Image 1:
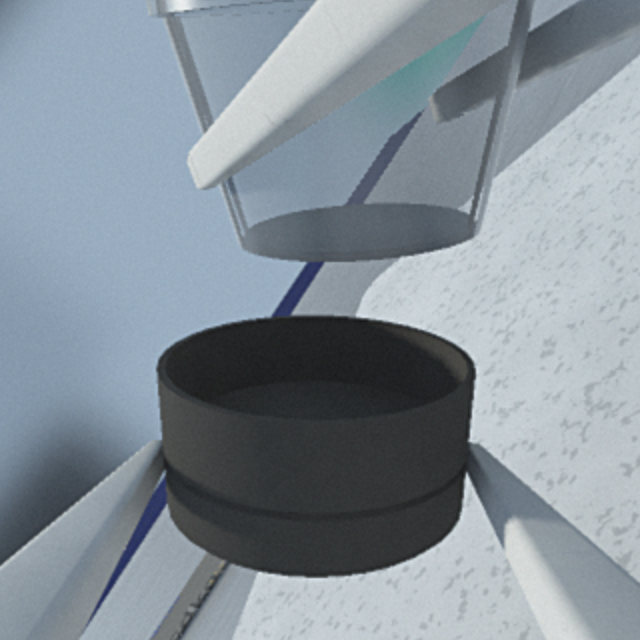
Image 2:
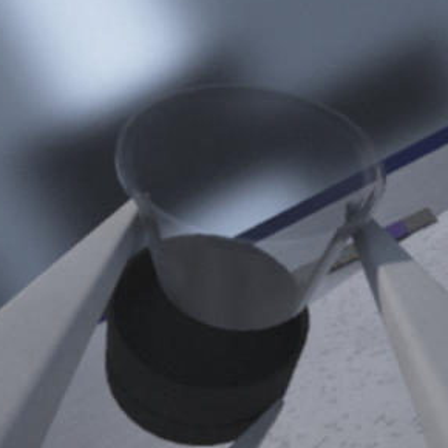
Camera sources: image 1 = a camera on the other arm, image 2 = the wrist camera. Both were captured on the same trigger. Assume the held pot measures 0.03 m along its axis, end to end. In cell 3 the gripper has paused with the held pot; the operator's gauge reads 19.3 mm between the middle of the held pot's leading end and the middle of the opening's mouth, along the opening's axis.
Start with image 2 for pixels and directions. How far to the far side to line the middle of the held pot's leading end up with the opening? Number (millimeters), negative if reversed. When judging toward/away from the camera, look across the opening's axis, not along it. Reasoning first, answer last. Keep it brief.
Image 2: leading end at x=238, y=268, opening at x=211, y=305
Image 1: leading end at x=358, y=232, opening at x=316, y=360
Let g be the gap along the axis, d the offset away from image 2's camera, and s the offset to the right in image 2
s ≈ 3.9 mm
In image 2 it looks 8.7 mm out along the axis: 0.63 g + 0.77 d - 0.02 s = 8.7
In image 1 it looks 17.6 mm out along the axis: 0.94 g + 0.28 d + 0.17 s = 17.6
Solving: g = 19.3 mm, d = -4.4 mm
Final answer: 4.4

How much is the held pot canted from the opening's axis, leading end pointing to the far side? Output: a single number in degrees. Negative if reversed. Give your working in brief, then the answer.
If it were straight, the held pot would be seen about 43° from end-on
It's seen about 45° from end-on
Its tail end leans 45 - 43 = 2° to the far side, so its leading end points to the near side
Final answer: -2

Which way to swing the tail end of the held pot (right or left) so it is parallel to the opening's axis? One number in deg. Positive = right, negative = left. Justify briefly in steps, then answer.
Leading end at x=238, y=268
20 mm back along its center line: x=248, y=194
If it were straight, that would be at x=255, y=198
The difference has a component of 7.5 px left
At about 5.28 px/mm, that's 7.5 / 5.28 = 1.4 mm
Its tail end leans asin(1.4 / 20) = 4° that way, so its leading end points right
Final answer: 4

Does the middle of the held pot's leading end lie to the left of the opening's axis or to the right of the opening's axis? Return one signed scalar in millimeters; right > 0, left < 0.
3.9
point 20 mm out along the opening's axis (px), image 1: x=317, y=223
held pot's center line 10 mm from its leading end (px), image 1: x=355, y=155
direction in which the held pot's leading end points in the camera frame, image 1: [0.07, 0.88, 0.46]
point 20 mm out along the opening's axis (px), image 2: x=224, y=247
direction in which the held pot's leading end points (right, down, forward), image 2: [-0.14, 0.74, 0.66]
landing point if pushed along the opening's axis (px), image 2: x=224, y=324
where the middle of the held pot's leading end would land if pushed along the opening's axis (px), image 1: x=354, y=364
